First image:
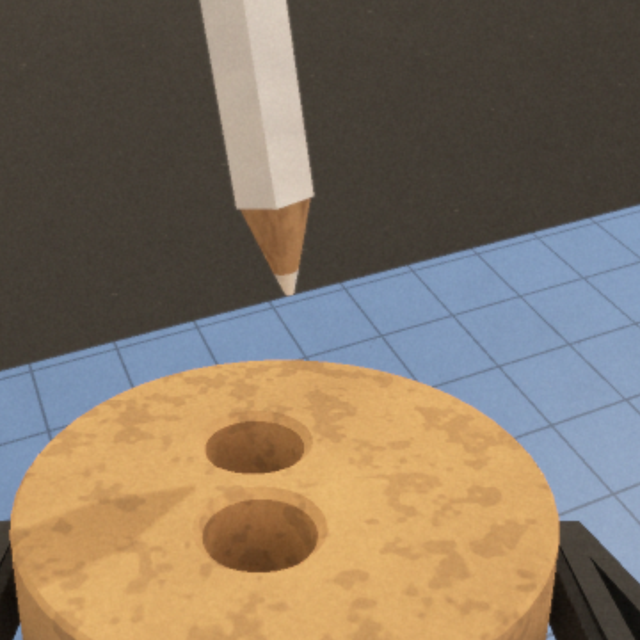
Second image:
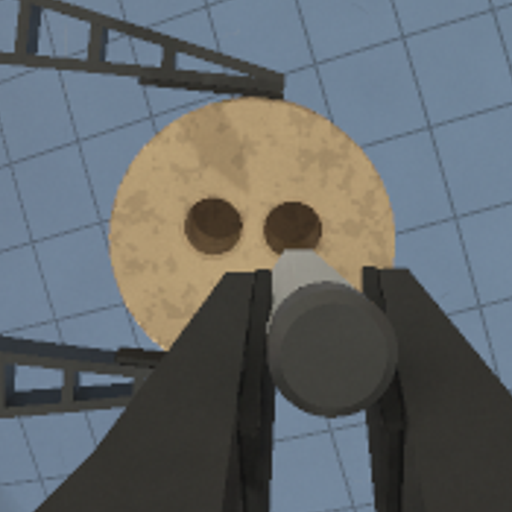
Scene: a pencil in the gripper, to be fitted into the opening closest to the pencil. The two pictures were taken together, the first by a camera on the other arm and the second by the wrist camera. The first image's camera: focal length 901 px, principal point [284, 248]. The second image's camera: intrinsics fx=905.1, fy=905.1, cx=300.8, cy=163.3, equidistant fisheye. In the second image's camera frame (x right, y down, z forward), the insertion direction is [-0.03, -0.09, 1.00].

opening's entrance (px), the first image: [254, 440]
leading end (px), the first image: [289, 293]
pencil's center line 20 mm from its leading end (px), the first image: [265, 139]
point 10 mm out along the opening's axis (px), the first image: [254, 373]
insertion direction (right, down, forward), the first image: [0.00, 0.94, 0.35]
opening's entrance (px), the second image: [292, 230]
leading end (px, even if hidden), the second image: [296, 270]
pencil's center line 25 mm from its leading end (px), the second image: [299, 279]
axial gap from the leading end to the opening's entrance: 21 mm
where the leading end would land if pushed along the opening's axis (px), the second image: [294, 250]
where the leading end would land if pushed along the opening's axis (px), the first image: [288, 437]

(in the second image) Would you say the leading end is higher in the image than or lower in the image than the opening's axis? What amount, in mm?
lower, 5 mm

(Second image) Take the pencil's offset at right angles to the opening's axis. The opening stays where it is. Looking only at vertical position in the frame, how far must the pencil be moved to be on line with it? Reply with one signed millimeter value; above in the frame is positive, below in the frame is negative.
+5 mm

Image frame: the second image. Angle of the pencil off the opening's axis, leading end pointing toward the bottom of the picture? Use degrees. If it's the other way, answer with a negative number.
+9

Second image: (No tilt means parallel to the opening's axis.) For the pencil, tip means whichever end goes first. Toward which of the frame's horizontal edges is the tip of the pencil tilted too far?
Toward the bottom edge

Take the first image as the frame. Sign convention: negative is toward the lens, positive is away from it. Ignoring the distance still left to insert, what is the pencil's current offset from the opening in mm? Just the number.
1

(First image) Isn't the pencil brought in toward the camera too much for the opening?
No
